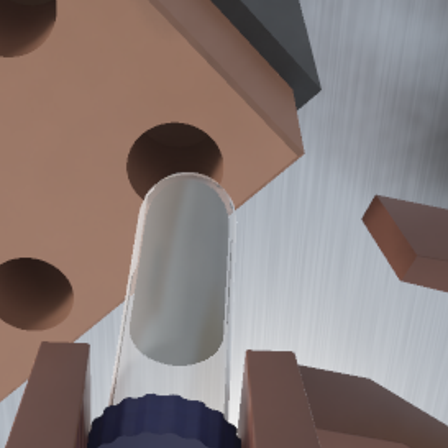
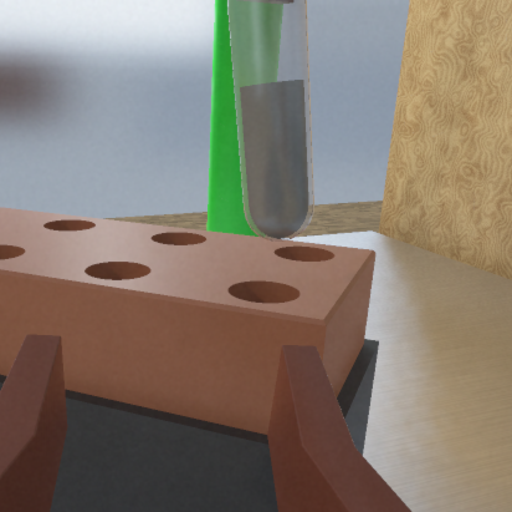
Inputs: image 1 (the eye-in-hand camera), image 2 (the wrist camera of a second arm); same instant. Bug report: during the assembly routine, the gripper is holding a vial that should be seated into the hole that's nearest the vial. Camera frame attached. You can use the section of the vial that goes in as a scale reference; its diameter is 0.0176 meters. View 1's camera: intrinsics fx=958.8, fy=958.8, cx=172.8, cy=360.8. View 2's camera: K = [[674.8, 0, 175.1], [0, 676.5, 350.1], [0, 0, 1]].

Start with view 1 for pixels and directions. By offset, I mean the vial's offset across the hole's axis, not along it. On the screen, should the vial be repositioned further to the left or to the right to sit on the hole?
It should be repositioned further to the left.
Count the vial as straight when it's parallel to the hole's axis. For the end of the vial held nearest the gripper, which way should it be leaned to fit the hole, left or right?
right
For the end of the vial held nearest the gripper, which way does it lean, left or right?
left
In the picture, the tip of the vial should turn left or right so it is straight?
left
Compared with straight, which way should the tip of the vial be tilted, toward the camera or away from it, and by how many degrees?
Away from the camera, 7°
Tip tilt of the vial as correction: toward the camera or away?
As correction, the tip should be tilted 7° away from the camera.
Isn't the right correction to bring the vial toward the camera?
No
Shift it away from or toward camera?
Away
